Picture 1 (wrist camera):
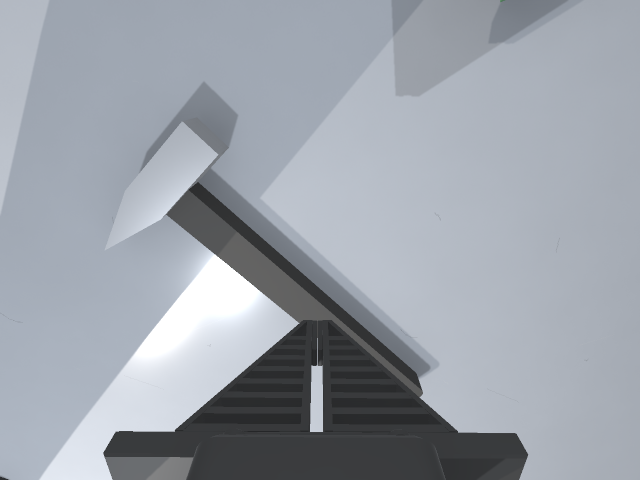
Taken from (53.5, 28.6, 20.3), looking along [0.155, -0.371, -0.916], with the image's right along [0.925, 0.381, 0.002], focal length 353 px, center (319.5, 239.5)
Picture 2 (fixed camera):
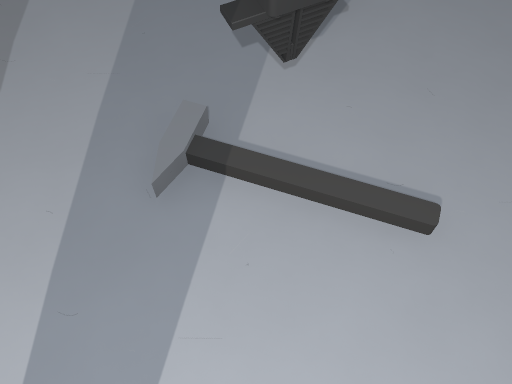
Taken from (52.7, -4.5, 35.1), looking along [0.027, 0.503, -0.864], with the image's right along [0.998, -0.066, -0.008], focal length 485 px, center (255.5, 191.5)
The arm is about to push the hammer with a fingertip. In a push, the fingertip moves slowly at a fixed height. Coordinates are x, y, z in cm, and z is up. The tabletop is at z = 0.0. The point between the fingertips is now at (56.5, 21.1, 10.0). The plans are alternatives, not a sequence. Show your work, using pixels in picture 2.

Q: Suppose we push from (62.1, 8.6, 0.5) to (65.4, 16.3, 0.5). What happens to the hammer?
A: Center of mass: (197, 146)
Path: (371, 265) to (392, 177)
Looking along the push, its line passes 16.5 cm right of the center of mass.
Pushing on the right turns it counterclockwise.
Answer: It slides, and turns counterclockwise by about 15° (seen from above).

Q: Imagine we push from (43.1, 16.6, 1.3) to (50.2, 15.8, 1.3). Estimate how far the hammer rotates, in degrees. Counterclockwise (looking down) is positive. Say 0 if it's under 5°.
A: Center of mass: (197, 146)
Path: (123, 185) to (211, 188)
Looking along the push, its line passes 4.3 cm right of the center of mass.
Pushing on the right turns it counterclockwise.
Answer: 48

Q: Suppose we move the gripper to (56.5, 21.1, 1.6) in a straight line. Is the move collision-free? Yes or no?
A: Path of the gripper's tip: (287, 57) to (283, 129)
Height above the table: 10.0 cm to 1.6 cm
Nothing is in the way.
Answer: Yes

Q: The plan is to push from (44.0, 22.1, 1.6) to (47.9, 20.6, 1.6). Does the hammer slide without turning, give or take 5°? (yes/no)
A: Center of mass: (197, 146)
Path: (137, 129) to (182, 140)
The line of the push goes through the center of mass.
That leaves almost no lever to turn it.
Answer: yes

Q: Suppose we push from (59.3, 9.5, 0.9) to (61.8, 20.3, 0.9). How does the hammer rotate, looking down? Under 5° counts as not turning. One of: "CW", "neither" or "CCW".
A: Center of mass: (197, 146)
Path: (333, 255) to (344, 138)
Looking along the push, its line passes 12.4 cm right of the center of mass.
Pushing on the right turns it counterclockwise.
Answer: CCW

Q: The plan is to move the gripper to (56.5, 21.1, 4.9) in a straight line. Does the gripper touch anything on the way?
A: Path of the gripper's tip: (287, 57) to (284, 104)
Height above the table: 10.0 cm to 4.9 cm
Nothing is in the way.
Answer: No

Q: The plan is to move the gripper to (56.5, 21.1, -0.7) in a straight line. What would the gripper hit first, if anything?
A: Path of the gripper's tip: (287, 57) to (282, 144)
Height above the table: 10.0 cm to -0.7 cm
After 10.0 cm, a finger hits the table at (285, 142).
Answer: The table

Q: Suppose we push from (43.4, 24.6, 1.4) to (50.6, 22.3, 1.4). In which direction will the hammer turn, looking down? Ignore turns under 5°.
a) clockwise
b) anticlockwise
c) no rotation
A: Center of mass: (197, 146)
Path: (133, 108) to (213, 123)
Looking along the push, its line passes 2.5 cm left of the center of mass.
Pushing on the left turns it clockwise.
Answer: a
